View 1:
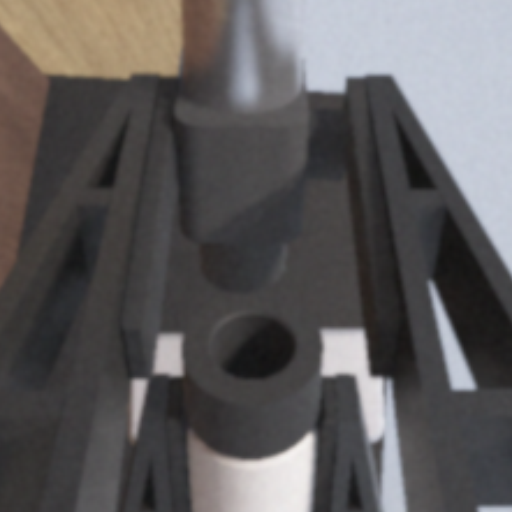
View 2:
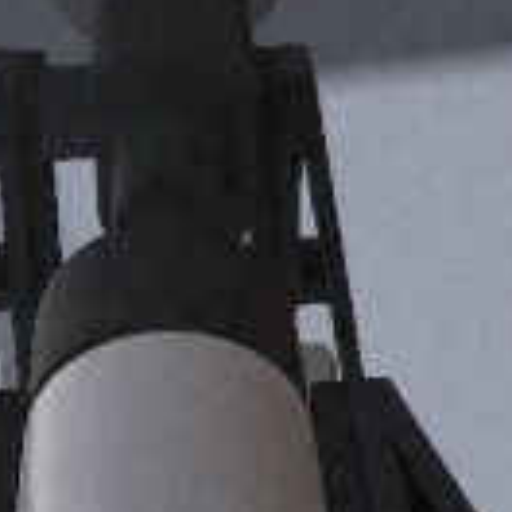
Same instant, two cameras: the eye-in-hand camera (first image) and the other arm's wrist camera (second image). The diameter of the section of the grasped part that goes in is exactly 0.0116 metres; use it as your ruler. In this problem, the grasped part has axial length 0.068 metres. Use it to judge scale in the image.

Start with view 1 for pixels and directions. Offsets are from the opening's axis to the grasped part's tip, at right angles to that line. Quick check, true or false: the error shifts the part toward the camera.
False
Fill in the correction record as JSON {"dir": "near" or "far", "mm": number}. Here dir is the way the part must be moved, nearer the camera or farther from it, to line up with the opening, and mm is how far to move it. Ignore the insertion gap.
{"dir": "near", "mm": 2.1}
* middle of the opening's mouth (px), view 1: (252, 344)
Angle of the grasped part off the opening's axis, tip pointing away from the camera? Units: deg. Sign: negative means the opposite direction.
-4
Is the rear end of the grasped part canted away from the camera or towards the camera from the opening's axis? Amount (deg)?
away, 4°
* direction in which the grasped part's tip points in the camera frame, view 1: [-0.03, 0.85, 0.53]
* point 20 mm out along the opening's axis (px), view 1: (252, 242)
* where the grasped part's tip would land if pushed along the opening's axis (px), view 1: (243, 332)
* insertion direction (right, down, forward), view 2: [0.05, 0.65, -0.76]
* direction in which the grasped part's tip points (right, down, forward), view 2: [0.05, 0.70, -0.71]
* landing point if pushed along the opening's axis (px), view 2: (183, 313)
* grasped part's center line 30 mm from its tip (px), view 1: (243, 72)
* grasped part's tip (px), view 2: (179, 226)
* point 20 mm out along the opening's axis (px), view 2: (163, 211)
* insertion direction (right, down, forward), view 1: [-0.02, 0.81, 0.58]
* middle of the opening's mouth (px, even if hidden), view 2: (166, 335)
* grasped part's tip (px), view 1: (242, 265)
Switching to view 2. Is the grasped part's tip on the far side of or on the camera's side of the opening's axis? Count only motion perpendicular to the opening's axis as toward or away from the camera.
camera's side
